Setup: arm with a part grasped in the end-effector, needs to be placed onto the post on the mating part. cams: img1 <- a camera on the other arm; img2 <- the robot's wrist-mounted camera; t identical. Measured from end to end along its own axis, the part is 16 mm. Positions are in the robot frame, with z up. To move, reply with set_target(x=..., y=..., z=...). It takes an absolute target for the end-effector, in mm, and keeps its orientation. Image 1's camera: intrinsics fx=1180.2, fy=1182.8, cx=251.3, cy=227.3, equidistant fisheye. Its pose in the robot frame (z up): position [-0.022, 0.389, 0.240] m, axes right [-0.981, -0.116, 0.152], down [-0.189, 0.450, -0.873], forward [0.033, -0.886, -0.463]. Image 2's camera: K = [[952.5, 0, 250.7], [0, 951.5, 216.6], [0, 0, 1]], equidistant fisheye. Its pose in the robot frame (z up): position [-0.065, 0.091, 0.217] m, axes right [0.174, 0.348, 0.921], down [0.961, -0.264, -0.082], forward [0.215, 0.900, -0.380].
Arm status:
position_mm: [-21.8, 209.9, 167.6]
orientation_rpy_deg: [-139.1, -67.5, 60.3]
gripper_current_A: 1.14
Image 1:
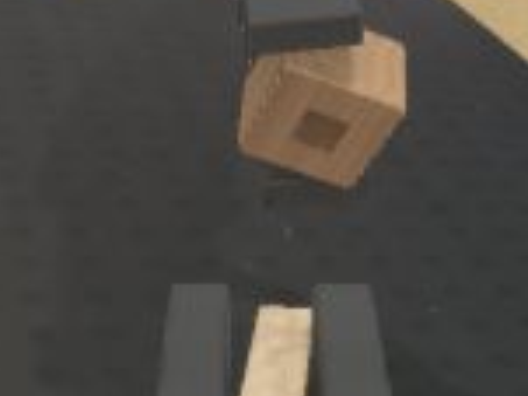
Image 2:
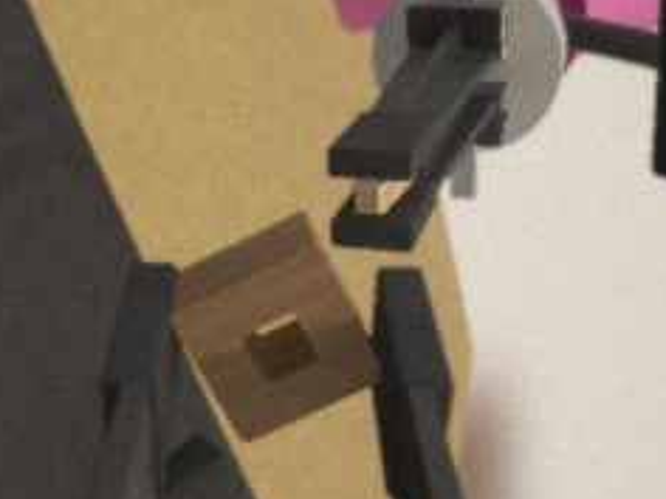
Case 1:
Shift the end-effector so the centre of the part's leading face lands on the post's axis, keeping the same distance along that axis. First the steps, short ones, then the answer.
Now at [-21.8, 209.9, 167.6]
Move by [-0.2, 0.0, -1.5]
x: -21.8 - 0.2 = -22.0
y: 209.9 + 0.0 = 209.9
z: 167.6 - 1.5 = 166.1
So: set_target(x=-22.0, y=209.9, z=166.1)
